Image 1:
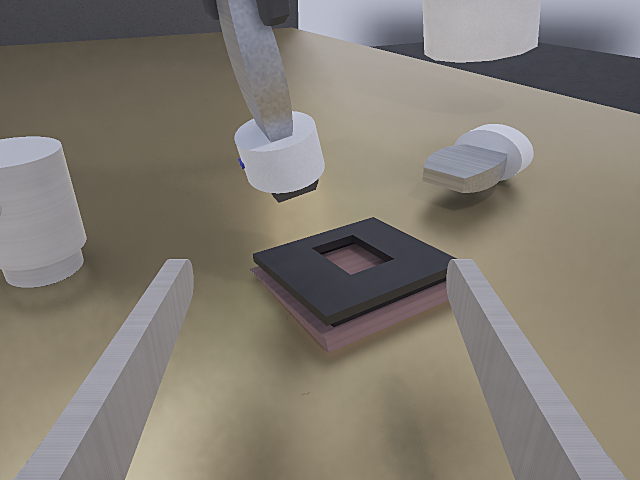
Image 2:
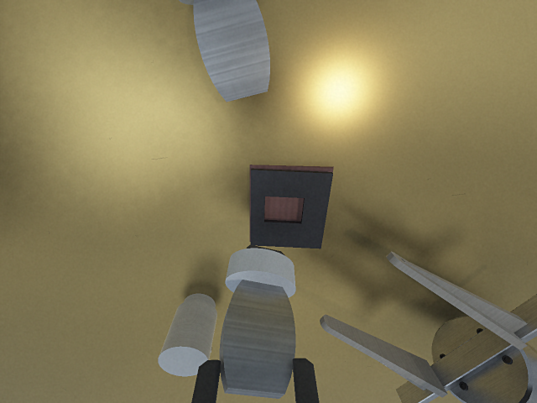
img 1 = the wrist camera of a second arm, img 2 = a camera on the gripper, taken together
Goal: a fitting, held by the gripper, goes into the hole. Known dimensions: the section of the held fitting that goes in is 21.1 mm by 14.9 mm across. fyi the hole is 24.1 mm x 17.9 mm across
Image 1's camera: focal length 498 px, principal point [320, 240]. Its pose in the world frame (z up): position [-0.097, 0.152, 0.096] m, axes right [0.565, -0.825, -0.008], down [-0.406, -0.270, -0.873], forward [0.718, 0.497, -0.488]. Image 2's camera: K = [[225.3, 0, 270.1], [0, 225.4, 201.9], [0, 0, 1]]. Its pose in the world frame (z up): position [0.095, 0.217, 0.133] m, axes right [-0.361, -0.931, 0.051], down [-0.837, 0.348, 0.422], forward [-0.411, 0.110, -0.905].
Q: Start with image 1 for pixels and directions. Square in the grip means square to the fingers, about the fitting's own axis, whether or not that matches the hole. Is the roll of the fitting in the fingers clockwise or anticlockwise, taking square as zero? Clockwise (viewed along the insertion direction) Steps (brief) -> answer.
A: Across its tip, its midline runs from [272, 192] to [307, 179]
Square in the fingers, that would run from [274, 194] to [305, 178]
So it's rolled about 16° clockwise
Answer: clockwise
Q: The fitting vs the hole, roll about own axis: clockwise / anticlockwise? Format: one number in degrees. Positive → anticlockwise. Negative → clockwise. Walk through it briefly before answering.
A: Across its tip, its midline runs from [272, 192] to [307, 179]
Matched to the hole, that would run from [273, 194] to [305, 178]
So it's rolled about 14° clockwise
Answer: -14
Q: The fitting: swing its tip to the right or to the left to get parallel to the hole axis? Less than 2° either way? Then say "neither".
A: left
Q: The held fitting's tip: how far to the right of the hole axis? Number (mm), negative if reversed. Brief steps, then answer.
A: Tip at [290, 186], hole at [351, 253]
Gap along the axis ≈ 24.9 mm
Pushed straight in, it lands at [295, 254]
Its miss has a component of 56.4 px to the left
Scale that way ≈ 2.9 px/mm
Offset = 56.4 / 2.9 = 19.4 mm
Answer: -19.4
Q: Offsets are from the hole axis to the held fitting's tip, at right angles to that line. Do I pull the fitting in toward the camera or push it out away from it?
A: Pull it in toward the camera, 1.5 mm.
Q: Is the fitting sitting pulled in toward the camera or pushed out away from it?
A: Pushed out away from the camera, 1.5 mm.
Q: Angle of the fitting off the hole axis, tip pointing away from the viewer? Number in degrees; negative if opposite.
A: 7
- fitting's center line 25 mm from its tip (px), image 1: [268, 112]
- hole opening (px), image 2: [283, 210]
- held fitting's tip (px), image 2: [262, 255]
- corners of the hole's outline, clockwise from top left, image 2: [265, 196], [304, 198], [301, 223], [264, 221]
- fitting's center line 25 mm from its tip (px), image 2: [260, 297]
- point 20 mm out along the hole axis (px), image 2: [284, 226]
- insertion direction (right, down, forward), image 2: [0.03, -0.42, 0.91]
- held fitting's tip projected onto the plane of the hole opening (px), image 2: [265, 231]
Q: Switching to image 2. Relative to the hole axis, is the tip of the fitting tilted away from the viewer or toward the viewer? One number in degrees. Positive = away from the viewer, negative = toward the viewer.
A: -12
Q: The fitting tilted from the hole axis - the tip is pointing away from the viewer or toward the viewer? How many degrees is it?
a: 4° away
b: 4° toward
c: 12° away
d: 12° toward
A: d
